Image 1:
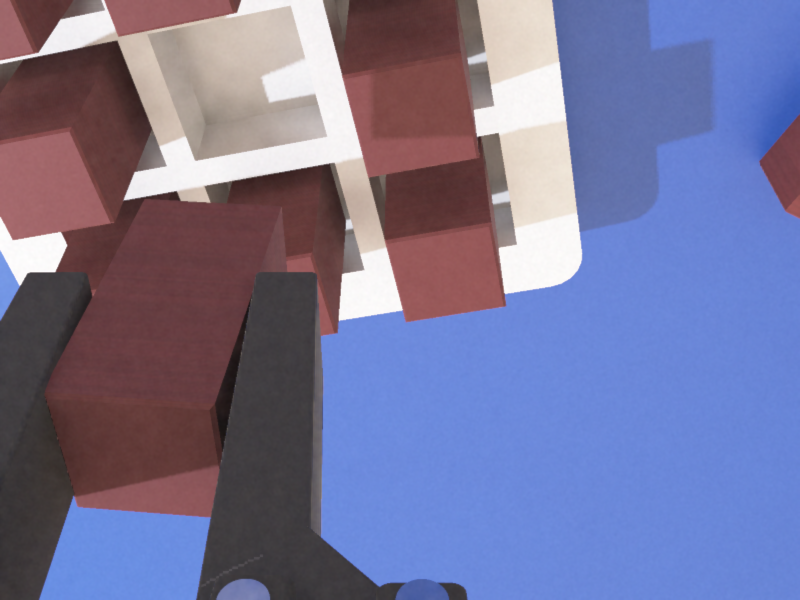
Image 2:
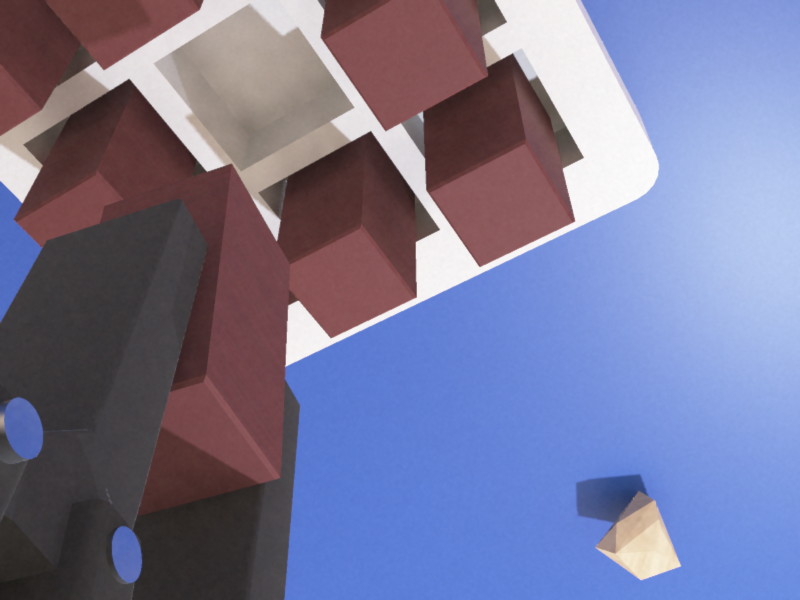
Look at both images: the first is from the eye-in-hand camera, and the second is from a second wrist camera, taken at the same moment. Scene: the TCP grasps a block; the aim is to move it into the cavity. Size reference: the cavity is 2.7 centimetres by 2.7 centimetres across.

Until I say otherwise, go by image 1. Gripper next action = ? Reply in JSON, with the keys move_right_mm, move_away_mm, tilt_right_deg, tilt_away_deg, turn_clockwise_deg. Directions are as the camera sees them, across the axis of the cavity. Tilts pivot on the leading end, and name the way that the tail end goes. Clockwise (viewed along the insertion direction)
{"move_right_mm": -3.8, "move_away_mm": 1.3, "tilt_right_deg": 5, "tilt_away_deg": -3, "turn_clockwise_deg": -12}

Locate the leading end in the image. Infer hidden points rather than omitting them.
(221, 256)

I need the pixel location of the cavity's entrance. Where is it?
(240, 87)

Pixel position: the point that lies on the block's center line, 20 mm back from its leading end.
(185, 347)

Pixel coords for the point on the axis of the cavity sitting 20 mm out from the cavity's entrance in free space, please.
(226, 139)

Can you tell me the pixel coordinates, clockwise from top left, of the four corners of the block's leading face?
(150, 200), (278, 207), (288, 309), (168, 301)

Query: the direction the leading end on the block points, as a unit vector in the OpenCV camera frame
[0.10, -0.62, 0.78]

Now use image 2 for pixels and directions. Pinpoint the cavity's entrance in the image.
(255, 85)

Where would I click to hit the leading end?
(200, 233)

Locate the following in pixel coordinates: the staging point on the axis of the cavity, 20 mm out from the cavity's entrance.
(242, 137)

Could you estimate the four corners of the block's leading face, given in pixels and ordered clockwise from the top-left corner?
(110, 205), (230, 165), (285, 260), (173, 295)

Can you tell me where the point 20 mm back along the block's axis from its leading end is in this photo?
(185, 331)

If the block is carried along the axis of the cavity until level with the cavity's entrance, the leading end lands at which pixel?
(246, 67)

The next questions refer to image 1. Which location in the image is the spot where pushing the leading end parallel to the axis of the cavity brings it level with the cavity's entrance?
(261, 87)
